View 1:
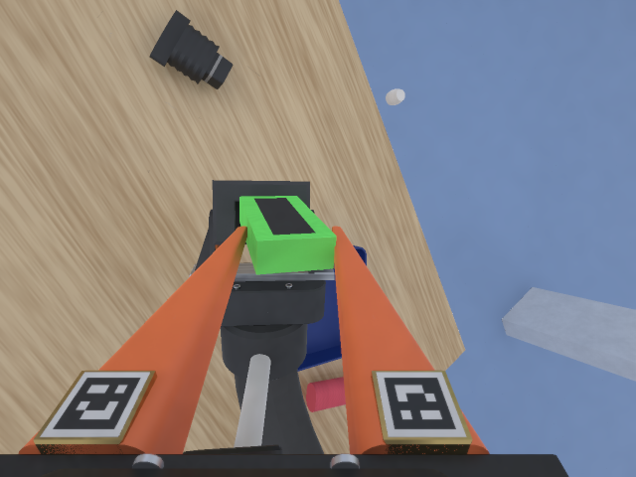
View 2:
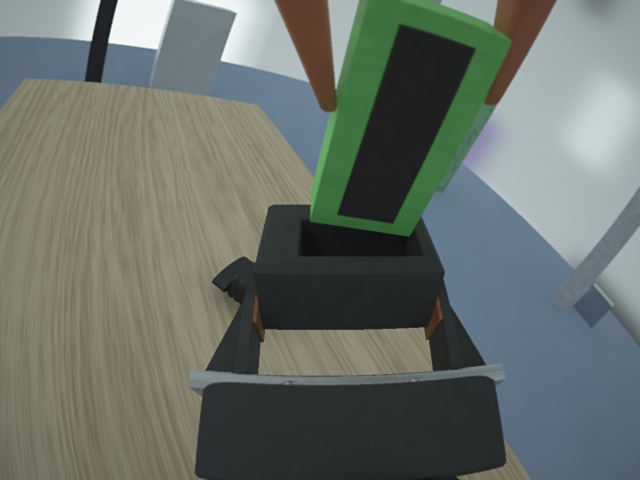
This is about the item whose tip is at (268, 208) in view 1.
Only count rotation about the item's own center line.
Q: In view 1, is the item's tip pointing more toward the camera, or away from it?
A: away

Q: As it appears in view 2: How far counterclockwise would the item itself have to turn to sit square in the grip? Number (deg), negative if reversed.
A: 3

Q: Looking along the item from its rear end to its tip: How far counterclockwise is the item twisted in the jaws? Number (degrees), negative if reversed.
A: -3

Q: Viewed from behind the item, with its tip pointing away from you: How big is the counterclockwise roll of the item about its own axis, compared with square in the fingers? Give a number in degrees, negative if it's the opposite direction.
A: -3
